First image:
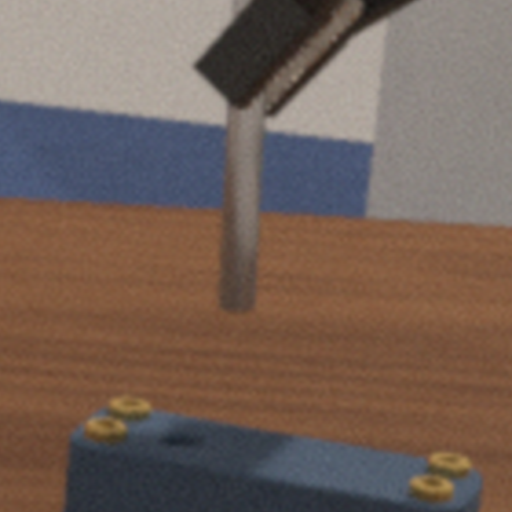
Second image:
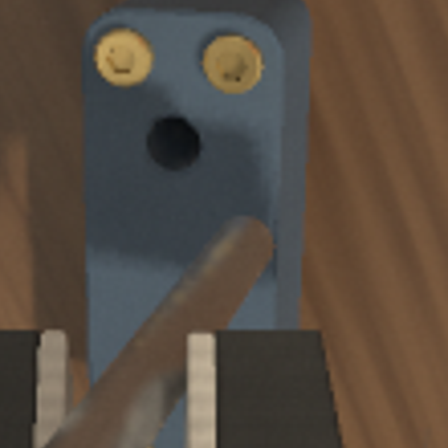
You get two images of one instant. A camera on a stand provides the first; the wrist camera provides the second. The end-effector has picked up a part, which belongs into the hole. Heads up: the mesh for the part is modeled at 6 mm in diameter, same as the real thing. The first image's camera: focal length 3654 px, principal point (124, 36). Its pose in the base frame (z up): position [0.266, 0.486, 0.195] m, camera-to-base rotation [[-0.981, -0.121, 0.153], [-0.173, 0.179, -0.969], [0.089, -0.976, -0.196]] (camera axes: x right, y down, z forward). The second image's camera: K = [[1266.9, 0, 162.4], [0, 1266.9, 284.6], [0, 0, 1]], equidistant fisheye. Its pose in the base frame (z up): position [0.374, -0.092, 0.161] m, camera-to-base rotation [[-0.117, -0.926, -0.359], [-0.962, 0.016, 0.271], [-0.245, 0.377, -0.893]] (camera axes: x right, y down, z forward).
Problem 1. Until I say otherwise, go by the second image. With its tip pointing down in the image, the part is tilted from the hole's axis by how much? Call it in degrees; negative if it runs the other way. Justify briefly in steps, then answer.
Tip at (245, 242)
30 mm back along its center line: (161, 359)
If it were straight, that would be at (176, 372)
The difference has a component of 11.7 px up in the image
At about 11.16 px/mm, that's 11.7 / 11.16 = 1.0 mm
Its rear end leans asin(1.0 / 30) = 2° that way, so its tip points down in the image
=> 2
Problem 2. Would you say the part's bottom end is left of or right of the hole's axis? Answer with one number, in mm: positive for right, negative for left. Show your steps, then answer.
Tip at (245, 242), hole at (172, 145)
Gap along the axis ≈ 18.8 mm
Pushed straight in, it lands at (276, 186)
Its miss has a component of 104.7 px right
Scale that way ≈ 8.51 px/mm
Offset = 104.7 / 8.51 = 12.3 mm
=> 12.3
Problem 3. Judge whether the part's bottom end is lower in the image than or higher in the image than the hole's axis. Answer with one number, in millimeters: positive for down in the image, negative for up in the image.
3.9
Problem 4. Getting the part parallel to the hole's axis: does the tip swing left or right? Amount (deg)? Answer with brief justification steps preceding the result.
Tip at (245, 242)
30 mm back along its center line: (161, 359)
If it were straight, that would be at (176, 372)
The difference has a component of 14.4 px left
At about 12.19 px/mm, that's 14.4 / 12.19 = 1.2 mm
Its rear end leans asin(1.2 / 30) = 2° that way, so its tip points right
=> left, 2 degrees
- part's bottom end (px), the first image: (235, 307)
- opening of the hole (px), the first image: (179, 438)
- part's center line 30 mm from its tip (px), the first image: (245, 123)
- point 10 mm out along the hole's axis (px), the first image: (185, 377)
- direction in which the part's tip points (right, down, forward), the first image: [-0.04, 0.97, 0.22]
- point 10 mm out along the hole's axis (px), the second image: (150, 170)
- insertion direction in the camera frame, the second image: [0.25, -0.38, 0.89]
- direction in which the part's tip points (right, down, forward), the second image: [0.28, -0.34, 0.90]
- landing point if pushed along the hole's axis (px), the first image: (224, 422)
